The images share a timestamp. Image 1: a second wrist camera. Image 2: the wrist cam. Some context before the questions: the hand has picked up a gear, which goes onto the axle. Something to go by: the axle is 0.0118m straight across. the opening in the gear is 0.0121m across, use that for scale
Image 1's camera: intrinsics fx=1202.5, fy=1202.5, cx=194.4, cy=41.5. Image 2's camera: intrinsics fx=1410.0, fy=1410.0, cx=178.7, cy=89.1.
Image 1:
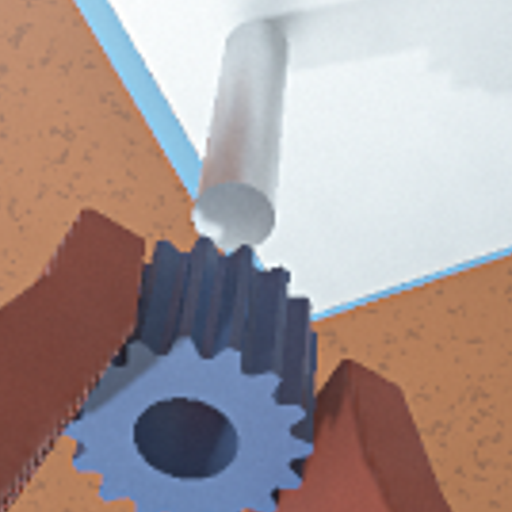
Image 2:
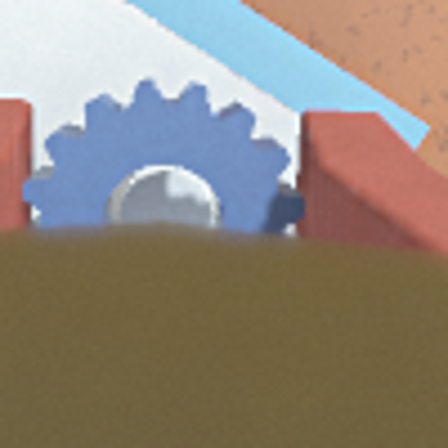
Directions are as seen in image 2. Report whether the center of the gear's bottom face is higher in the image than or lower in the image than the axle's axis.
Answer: Higher
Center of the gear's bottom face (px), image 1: (205, 329)
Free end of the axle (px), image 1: (234, 217)
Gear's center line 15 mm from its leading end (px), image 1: (190, 411)
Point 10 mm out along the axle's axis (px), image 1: (228, 258)
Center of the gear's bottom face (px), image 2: (163, 205)
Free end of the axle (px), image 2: (165, 216)
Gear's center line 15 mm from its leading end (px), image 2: (162, 221)
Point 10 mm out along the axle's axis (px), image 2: (163, 226)
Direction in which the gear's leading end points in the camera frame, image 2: [-0.01, -0.03, 1.00]
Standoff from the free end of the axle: 21 mm
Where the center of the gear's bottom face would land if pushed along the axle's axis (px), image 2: (167, 187)
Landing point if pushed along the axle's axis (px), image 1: (219, 234)
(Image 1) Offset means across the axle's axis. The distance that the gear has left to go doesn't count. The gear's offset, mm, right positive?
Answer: -2 mm
